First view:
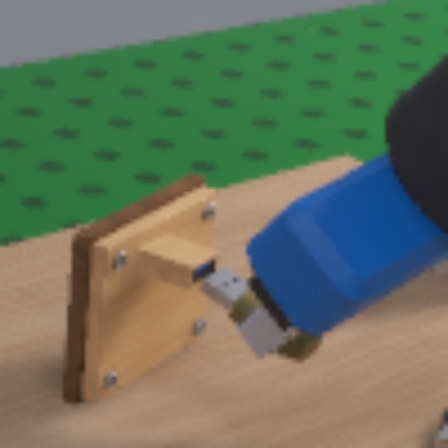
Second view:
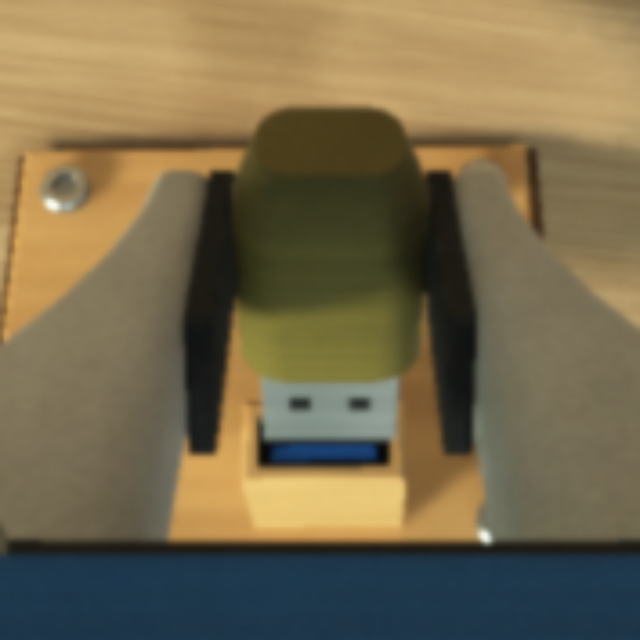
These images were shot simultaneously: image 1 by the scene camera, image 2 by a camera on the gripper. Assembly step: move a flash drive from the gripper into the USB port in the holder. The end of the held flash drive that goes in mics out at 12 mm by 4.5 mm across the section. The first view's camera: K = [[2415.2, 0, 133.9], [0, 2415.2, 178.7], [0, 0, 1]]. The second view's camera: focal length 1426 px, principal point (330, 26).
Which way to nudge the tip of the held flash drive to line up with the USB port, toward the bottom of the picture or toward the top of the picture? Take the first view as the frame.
up
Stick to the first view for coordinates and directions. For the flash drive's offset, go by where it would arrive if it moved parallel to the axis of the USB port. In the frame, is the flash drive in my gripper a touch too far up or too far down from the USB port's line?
down
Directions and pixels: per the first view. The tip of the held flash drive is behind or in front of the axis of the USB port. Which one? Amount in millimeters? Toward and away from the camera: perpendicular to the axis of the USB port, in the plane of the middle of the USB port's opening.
in front, 0.2 mm
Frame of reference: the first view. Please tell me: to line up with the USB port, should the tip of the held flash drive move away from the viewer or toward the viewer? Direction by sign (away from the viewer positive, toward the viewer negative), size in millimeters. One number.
+0.2
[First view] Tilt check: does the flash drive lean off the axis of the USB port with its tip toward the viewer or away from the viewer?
toward
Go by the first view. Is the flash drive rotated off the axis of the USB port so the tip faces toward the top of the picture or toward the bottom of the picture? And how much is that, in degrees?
up, 17 degrees
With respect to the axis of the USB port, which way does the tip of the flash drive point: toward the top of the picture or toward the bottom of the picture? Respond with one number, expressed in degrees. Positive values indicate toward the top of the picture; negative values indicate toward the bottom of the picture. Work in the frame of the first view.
+17
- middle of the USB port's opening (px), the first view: (204, 270)
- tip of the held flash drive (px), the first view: (212, 277)
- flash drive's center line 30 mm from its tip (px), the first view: (294, 336)
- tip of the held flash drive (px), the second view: (330, 419)
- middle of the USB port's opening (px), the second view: (323, 440)
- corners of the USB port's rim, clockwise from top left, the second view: (257, 414), (389, 413), (391, 467), (255, 468)
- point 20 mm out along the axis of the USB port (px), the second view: (317, 373)
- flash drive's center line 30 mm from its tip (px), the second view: (330, 195)
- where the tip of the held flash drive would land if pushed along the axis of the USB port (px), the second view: (330, 429)
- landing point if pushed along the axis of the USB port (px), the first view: (202, 274)
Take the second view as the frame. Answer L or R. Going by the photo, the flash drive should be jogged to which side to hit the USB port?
L
